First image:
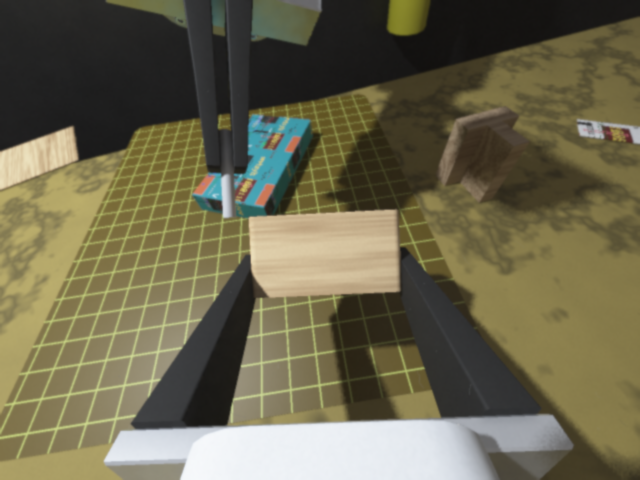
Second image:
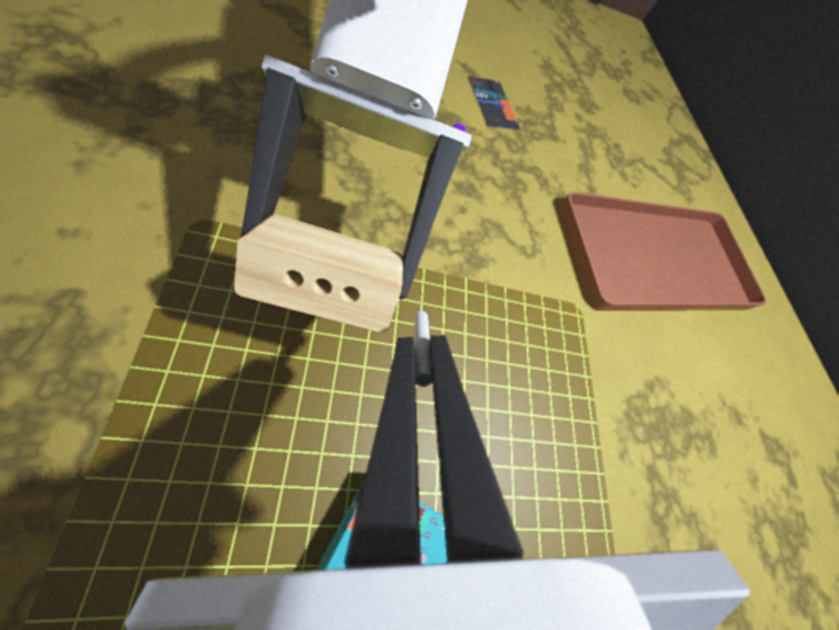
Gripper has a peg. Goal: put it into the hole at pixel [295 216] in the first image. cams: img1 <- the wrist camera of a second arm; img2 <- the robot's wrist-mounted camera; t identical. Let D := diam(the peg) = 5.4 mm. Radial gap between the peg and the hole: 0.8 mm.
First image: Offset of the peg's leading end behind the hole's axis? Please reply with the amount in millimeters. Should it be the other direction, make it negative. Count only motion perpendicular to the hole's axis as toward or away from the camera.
+7

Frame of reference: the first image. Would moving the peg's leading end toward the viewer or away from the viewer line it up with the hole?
toward

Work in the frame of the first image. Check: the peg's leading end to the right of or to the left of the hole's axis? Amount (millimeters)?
left, 28 mm

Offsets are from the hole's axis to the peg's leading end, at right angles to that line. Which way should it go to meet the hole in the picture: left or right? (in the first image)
Right
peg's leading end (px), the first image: [229, 217]
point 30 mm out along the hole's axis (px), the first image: [291, 148]
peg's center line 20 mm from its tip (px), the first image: [227, 172]
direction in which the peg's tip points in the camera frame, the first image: [0.04, 1.00, 0.02]
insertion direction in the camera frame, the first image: [0.05, 1.00, 0.02]
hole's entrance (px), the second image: [350, 294]
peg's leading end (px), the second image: [420, 316]
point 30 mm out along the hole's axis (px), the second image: [336, 338]
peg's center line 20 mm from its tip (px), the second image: [422, 346]
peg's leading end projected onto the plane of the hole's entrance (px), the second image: [420, 315]
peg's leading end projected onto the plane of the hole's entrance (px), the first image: [230, 220]
